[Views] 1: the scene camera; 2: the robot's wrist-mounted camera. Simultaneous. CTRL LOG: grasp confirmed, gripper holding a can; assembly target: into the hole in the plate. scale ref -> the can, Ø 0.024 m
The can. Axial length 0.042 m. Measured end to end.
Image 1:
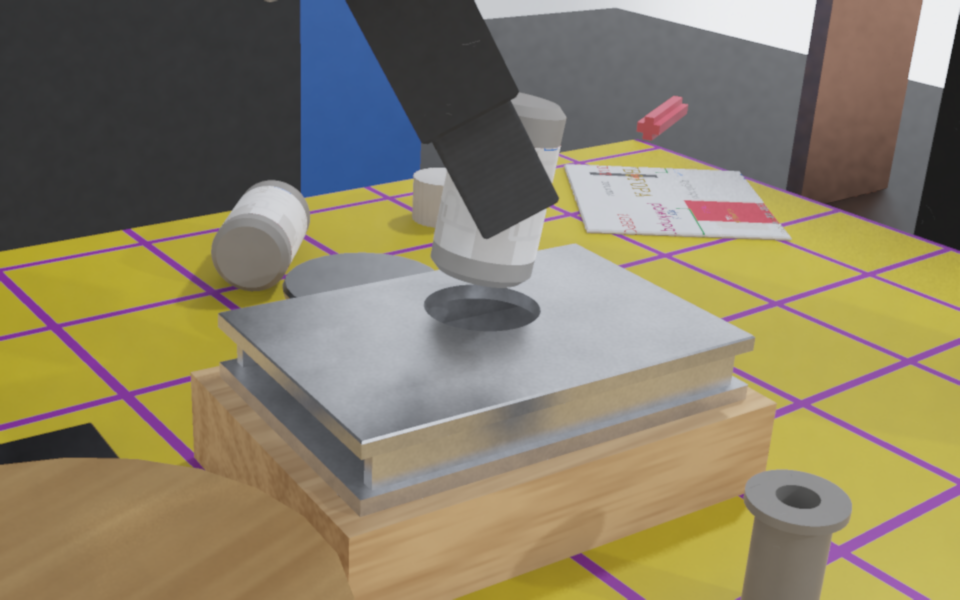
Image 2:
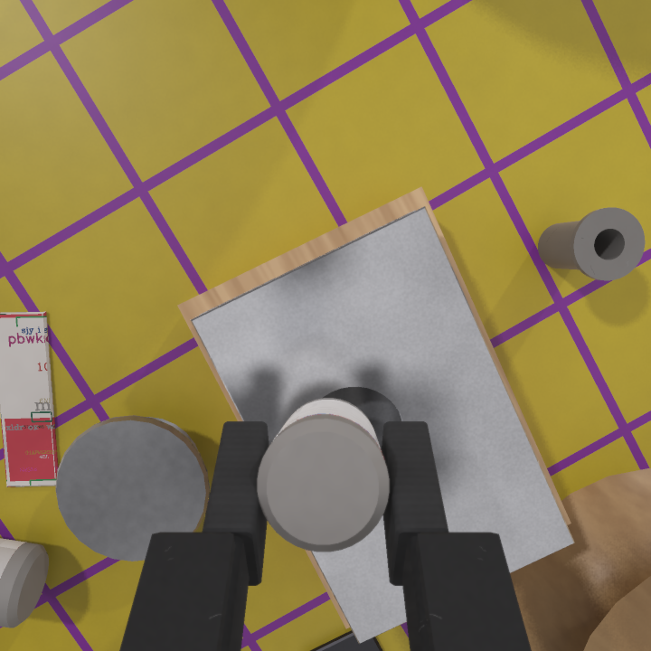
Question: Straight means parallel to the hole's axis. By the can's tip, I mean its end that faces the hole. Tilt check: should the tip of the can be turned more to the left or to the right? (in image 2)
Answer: left
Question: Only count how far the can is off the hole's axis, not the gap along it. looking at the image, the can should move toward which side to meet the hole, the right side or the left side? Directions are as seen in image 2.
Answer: the right side
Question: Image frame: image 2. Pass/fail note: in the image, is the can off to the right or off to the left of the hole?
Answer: Off to the left
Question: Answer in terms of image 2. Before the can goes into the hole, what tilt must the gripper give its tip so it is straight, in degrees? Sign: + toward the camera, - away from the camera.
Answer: +9.6°
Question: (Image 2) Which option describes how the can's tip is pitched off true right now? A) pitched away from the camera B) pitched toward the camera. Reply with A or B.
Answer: A
